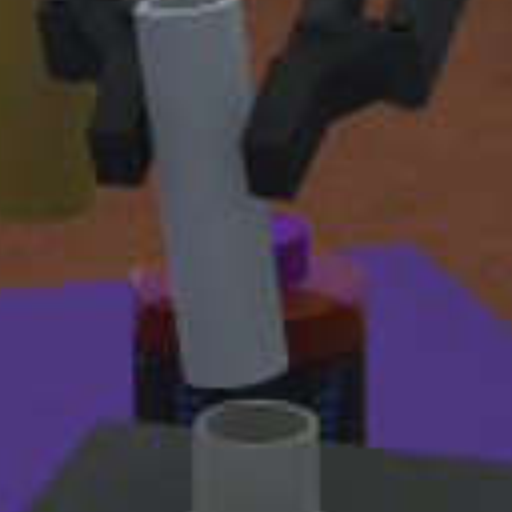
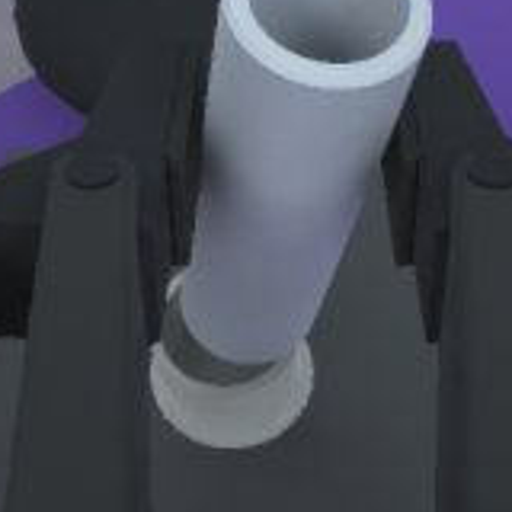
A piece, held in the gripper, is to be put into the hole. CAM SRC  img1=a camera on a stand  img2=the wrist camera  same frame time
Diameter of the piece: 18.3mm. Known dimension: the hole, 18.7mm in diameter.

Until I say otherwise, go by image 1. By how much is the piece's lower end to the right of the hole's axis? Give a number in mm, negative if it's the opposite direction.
-4

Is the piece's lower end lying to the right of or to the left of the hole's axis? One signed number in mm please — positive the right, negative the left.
-4

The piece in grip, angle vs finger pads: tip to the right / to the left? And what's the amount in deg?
Right, 7.6°

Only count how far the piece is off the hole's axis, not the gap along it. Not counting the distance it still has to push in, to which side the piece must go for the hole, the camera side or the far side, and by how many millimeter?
To the camera side, 1 mm.

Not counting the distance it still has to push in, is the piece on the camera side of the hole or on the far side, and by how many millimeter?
On the far side, 1 mm.

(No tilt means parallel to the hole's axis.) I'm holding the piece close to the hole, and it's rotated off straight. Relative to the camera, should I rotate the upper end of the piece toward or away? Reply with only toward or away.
toward

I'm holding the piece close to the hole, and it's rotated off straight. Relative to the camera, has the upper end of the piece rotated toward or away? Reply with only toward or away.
away

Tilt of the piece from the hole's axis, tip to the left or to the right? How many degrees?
Right, 7.7°

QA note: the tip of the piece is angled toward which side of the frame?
Right
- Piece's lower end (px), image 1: (236, 370)
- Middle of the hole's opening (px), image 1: (256, 423)
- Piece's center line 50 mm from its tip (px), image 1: (199, 95)
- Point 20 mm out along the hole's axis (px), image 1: (257, 315)
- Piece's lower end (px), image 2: (248, 301)
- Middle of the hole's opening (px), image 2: (224, 326)
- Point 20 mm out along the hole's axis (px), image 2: (214, 267)
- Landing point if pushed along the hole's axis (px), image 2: (250, 327)
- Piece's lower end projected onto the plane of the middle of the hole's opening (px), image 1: (235, 420)
